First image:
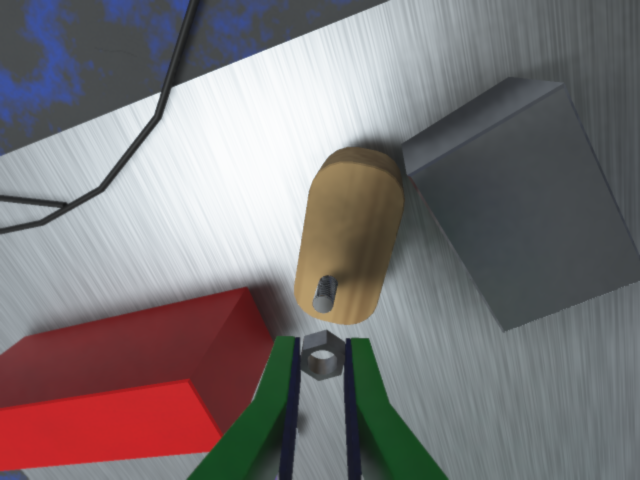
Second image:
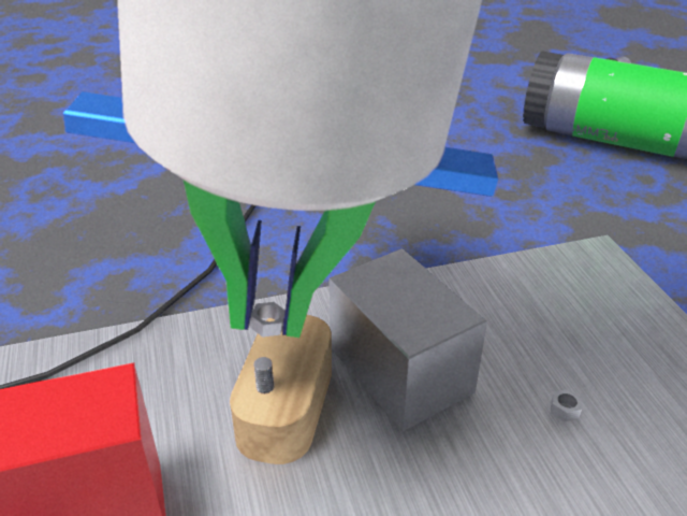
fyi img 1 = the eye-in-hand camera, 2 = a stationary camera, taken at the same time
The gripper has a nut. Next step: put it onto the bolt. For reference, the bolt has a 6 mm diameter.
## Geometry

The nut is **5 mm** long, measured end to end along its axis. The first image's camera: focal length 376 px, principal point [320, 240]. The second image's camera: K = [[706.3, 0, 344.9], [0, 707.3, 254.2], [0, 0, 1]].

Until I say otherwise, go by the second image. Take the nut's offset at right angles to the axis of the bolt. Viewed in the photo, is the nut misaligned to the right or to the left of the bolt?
Right
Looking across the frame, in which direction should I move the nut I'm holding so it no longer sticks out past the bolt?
To the left.
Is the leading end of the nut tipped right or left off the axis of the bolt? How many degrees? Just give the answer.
left, 8°
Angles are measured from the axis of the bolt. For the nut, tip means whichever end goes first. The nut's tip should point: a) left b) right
b
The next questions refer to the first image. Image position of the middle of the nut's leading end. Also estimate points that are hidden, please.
[322, 347]
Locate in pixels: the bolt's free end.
[322, 305]
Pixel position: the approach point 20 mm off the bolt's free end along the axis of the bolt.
[309, 355]
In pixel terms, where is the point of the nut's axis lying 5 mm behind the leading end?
[322, 362]
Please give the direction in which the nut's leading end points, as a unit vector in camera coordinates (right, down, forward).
[0.02, -0.41, 0.91]
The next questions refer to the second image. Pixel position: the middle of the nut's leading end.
[267, 325]
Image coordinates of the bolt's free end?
[262, 363]
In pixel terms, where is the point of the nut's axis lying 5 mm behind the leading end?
[268, 313]
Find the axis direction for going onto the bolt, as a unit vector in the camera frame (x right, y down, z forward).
[0.00, 0.79, 0.61]
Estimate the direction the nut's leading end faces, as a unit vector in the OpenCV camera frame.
[-0.14, 0.79, 0.60]
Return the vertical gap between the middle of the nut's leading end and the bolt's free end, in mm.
16.5 mm
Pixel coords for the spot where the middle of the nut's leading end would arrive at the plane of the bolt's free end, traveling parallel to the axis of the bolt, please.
[270, 363]
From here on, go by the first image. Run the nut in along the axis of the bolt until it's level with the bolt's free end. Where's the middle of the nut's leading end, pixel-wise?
[331, 306]
